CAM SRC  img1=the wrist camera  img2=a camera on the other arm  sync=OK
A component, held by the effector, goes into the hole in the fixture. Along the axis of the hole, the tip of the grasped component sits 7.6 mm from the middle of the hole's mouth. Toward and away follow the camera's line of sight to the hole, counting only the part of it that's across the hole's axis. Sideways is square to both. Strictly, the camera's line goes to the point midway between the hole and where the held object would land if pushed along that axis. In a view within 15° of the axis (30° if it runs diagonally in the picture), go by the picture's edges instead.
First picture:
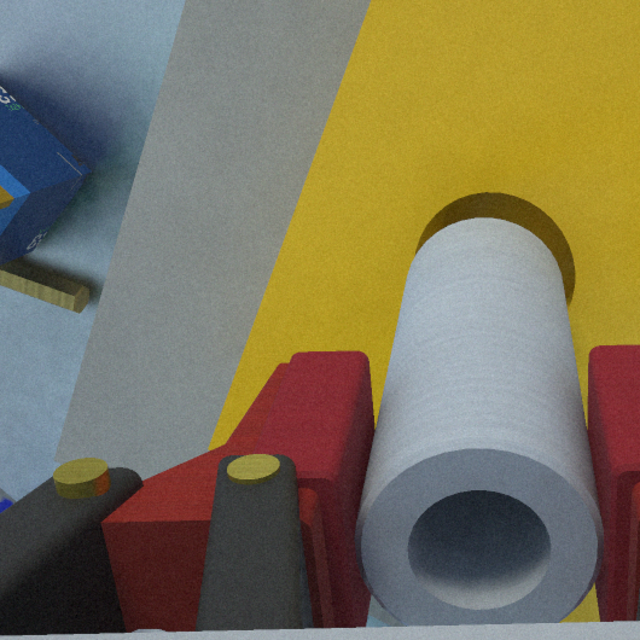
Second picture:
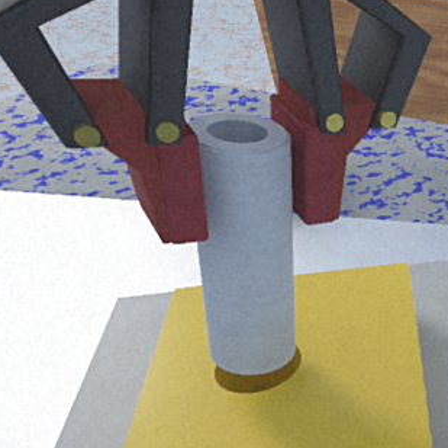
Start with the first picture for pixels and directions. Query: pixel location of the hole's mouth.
[493, 274]
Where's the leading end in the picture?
[484, 294]
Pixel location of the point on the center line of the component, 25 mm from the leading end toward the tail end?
[483, 360]
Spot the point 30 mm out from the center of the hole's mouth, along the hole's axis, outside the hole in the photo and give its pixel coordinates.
[452, 333]
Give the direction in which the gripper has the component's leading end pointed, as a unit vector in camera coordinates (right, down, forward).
[-0.02, -0.47, 0.88]
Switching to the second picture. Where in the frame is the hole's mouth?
[258, 364]
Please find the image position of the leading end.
[253, 348]
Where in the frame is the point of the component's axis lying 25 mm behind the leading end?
[248, 282]
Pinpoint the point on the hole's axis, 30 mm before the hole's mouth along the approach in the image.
[231, 289]
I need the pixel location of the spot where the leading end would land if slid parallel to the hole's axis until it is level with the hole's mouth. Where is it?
[259, 366]
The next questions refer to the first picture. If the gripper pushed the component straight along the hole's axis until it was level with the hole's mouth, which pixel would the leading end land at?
[493, 281]
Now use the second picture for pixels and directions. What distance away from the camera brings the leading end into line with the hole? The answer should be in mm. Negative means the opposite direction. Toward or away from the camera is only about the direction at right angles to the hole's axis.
1.2
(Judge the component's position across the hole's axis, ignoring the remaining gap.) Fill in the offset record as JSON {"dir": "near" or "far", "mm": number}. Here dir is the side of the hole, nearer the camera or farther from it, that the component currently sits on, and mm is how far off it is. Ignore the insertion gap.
{"dir": "near", "mm": 1.2}
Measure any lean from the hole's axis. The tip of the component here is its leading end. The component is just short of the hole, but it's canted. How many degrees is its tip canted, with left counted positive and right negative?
+11.2°
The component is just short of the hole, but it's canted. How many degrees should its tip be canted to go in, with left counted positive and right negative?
-11.2°
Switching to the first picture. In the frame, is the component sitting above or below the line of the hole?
Below
